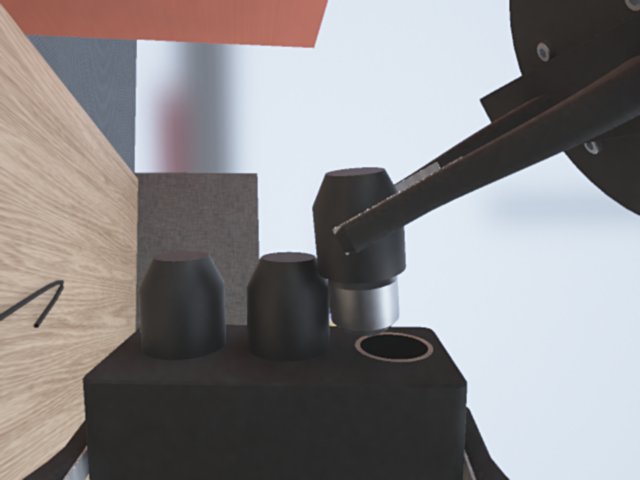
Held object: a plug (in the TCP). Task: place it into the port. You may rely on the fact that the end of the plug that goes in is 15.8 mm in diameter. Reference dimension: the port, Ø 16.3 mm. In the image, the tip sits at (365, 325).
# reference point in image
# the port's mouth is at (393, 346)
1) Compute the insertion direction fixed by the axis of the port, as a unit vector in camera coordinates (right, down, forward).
[0.00, 0.99, 0.14]

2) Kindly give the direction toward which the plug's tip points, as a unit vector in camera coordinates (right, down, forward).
[0.09, 0.97, 0.24]

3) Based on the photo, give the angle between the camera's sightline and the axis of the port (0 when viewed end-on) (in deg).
69 degrees

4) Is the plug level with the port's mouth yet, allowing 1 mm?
No

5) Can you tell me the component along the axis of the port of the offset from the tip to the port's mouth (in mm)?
6.5 mm

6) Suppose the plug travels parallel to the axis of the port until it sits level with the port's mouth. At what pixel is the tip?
(365, 351)

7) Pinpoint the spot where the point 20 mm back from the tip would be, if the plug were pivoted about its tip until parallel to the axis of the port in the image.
(367, 239)

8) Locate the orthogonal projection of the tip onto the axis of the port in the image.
(394, 320)

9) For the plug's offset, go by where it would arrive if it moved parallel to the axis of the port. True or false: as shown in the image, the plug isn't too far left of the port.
False

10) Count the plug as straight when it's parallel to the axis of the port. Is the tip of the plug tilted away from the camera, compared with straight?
Yes

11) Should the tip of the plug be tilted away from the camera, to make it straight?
No

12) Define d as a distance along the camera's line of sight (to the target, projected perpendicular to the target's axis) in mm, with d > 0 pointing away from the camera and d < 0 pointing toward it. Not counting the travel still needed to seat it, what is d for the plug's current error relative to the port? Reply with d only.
-4.5

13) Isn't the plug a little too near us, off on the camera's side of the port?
Yes

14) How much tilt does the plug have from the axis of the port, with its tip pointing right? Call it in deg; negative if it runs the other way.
4

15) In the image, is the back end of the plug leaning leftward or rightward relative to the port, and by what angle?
Leftward, 4°
